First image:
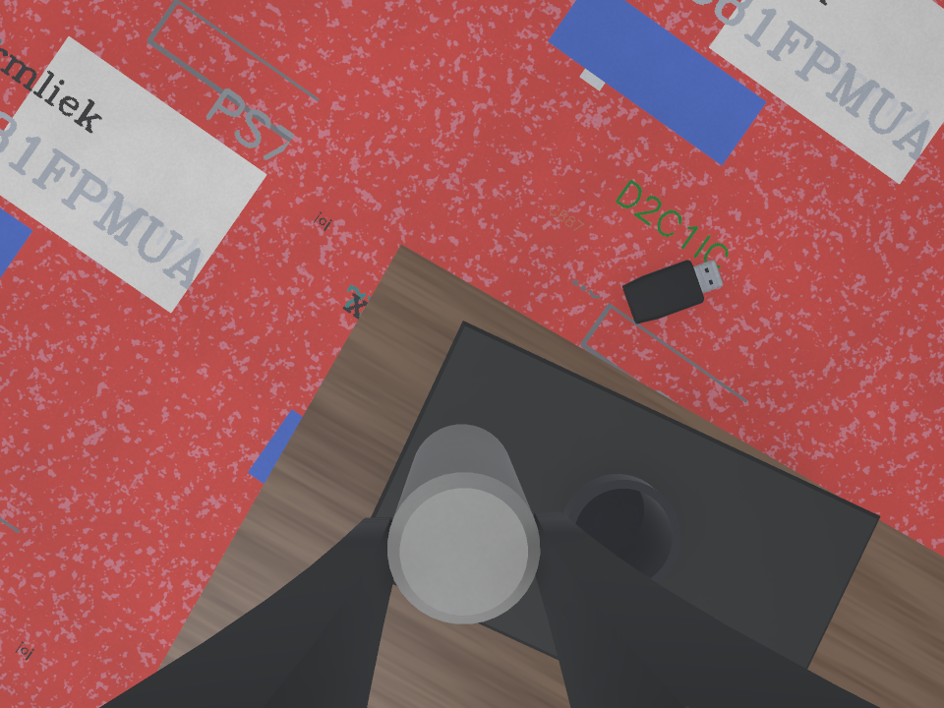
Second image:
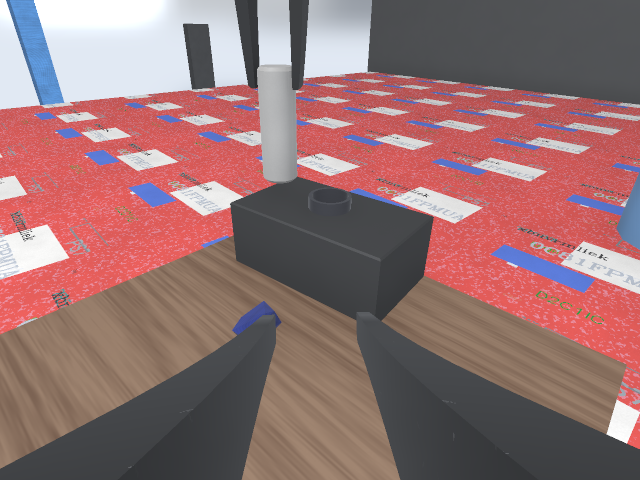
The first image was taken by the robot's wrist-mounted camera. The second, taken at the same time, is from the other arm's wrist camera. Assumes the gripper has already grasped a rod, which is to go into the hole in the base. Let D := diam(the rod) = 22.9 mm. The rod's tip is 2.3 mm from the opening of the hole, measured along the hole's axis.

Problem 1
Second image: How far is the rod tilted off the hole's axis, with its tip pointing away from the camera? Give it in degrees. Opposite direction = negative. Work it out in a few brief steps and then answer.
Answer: If it were straight, the rod would be seen about 70° from end-on
It's seen about 70° from end-on
Its rear end leans 70 - 70 = 0°
Answer: 0
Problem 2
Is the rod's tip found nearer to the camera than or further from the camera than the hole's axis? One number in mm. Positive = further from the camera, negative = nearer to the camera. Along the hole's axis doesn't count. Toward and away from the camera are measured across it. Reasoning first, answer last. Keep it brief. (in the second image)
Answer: The second image: tip at x=280, y=178, hole at x=330, y=195
The first image: tip at x=461, y=472, hole at x=622, y=537
Let g be the gap along the axis, d the offset away from the second image's camera, and s the offset to the right in the second image
s ≈ -32.4 mm
In the second image it looks 10.8 mm out along the axis: 0.92 g + 0.39 d + 0.03 s = 10.8
In the first image it looks -33.5 mm out along the axis: 0.3 g - 0.87 d + 0.39 s = -33.5
Solving: g = 2.3 mm, d = 24.8 mm
Answer: 24.8
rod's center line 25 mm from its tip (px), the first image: x=462, y=493
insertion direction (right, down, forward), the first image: [-0.02, -0.03, 1.00]
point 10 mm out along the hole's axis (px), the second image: x=330, y=180
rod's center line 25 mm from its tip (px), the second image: x=279, y=141
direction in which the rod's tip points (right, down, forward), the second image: [-0.01, 0.87, 0.49]
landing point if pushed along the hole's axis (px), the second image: x=280, y=181
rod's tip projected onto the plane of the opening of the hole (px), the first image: x=461, y=471
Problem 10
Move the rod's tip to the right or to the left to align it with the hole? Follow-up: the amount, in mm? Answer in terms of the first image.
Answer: 37.6 mm right
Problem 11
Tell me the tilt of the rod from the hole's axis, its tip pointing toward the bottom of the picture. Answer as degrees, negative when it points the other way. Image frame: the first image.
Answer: 0
